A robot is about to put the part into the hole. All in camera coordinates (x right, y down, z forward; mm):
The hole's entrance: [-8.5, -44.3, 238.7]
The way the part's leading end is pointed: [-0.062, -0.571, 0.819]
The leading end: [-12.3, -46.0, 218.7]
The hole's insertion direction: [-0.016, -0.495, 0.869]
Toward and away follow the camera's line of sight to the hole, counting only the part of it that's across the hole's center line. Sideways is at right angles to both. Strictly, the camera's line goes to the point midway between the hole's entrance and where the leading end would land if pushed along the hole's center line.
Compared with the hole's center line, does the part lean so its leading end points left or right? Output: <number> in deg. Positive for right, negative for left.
-3
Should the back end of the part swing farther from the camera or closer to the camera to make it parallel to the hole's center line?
closer
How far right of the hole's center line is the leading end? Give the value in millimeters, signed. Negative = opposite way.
-5
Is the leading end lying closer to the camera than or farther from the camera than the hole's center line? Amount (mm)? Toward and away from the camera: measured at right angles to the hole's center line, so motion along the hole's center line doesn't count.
11 mm closer
